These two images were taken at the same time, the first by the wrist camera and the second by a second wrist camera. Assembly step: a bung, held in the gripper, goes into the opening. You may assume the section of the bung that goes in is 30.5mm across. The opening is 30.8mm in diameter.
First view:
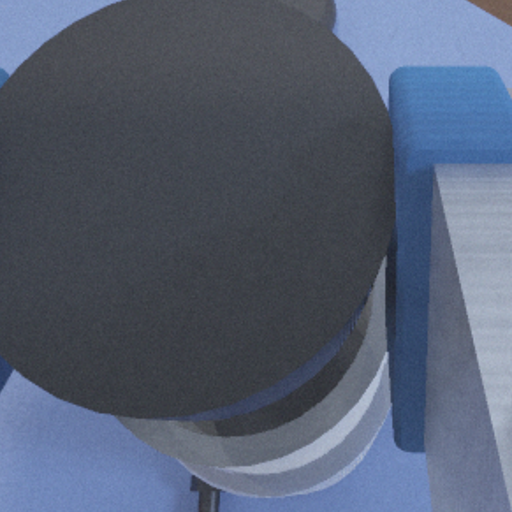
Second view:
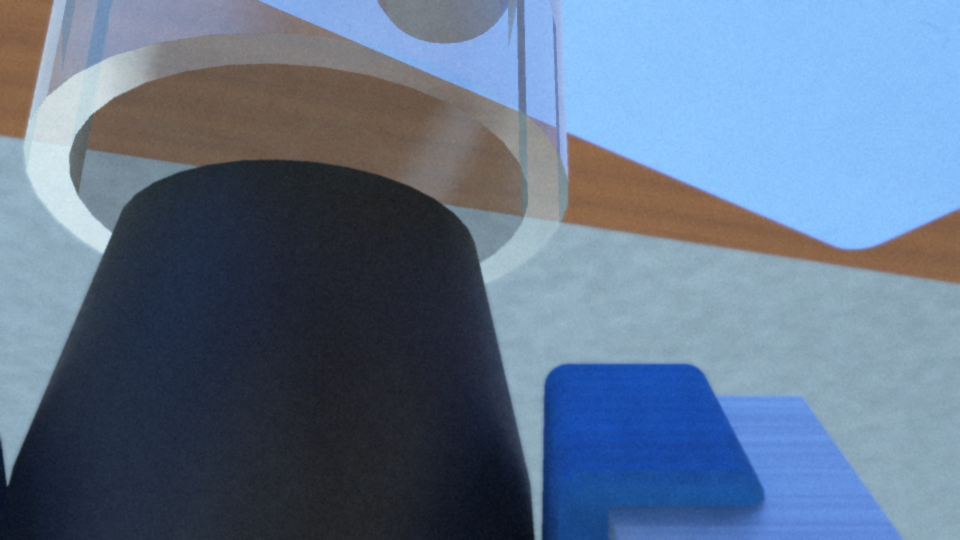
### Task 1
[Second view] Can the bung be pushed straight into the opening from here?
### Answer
Yes. It's lined up and straight, so push it straight in.
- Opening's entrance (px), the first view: (239, 283)
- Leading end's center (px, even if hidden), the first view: (234, 274)
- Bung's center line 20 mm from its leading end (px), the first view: (206, 221)
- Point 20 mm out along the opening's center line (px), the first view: (213, 234)
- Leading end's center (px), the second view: (300, 253)
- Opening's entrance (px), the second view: (304, 200)
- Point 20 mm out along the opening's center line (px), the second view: (281, 484)
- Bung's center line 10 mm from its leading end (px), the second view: (288, 394)
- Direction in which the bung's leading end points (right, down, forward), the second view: [0.00, -0.90, 0.44]
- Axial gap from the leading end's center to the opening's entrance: 4 mm
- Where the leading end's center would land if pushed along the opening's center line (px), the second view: (304, 200)
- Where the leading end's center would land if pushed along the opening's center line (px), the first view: (239, 283)
